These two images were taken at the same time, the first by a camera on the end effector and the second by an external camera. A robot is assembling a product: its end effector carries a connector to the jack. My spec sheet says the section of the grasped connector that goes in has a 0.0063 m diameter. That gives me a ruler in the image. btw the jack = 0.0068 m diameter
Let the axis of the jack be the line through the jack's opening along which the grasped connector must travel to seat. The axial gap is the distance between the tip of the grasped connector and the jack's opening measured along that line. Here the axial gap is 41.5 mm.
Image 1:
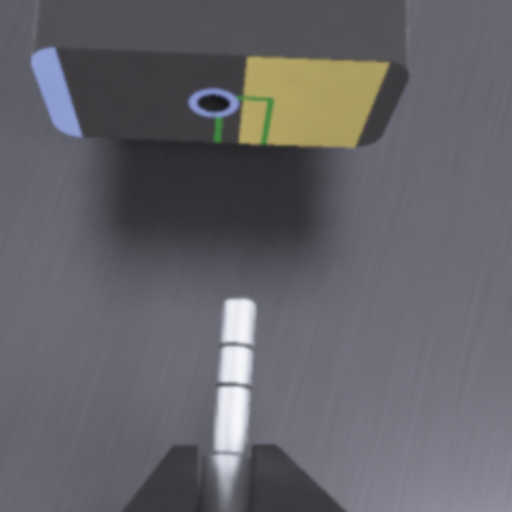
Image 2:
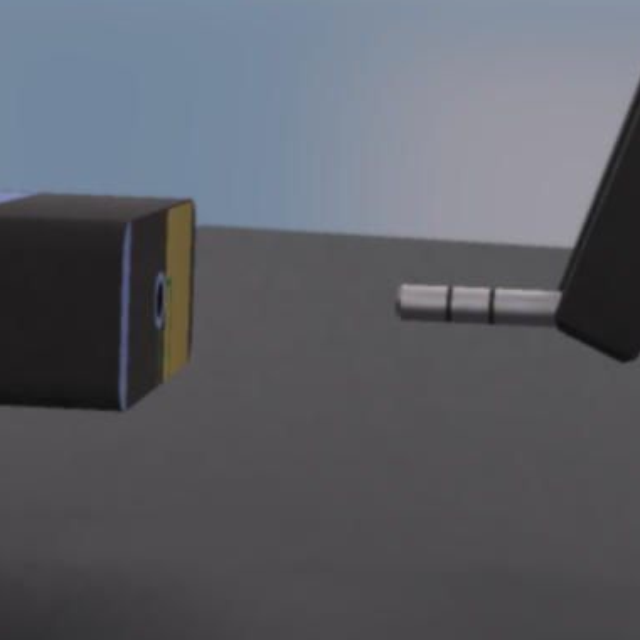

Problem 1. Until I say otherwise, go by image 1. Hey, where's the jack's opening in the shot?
(213,103)

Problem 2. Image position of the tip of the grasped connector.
(240,300)

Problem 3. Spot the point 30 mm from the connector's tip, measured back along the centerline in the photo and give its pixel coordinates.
(228,457)

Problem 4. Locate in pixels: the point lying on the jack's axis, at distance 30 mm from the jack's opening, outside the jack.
(208,243)

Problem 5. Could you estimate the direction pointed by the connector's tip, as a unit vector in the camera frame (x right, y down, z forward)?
[0.08, -0.98, 0.21]

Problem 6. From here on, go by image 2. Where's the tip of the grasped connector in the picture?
(397,302)

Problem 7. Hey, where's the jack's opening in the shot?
(159,299)

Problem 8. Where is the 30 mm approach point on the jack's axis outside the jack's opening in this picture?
(328,307)

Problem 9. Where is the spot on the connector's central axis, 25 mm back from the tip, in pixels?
(537,308)

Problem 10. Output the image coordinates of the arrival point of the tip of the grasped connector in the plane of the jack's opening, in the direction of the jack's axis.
(166,292)

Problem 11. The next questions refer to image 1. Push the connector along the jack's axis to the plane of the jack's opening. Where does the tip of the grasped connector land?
(245,102)

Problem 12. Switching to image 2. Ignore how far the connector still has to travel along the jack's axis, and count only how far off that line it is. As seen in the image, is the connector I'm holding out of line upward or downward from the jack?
upward

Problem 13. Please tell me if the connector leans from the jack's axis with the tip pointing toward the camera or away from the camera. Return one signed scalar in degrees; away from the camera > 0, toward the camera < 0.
3

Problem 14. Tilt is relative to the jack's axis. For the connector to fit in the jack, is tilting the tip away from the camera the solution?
No

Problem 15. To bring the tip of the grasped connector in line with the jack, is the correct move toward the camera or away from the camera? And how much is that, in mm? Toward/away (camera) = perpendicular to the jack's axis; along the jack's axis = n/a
toward, 6.2 mm

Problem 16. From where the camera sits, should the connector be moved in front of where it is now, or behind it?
in front

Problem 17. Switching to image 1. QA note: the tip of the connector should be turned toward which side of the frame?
Left

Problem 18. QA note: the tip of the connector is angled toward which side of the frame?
Right

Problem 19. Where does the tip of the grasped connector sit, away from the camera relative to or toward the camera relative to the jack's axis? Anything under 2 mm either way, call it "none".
none

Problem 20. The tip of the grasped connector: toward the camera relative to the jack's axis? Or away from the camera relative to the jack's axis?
toward
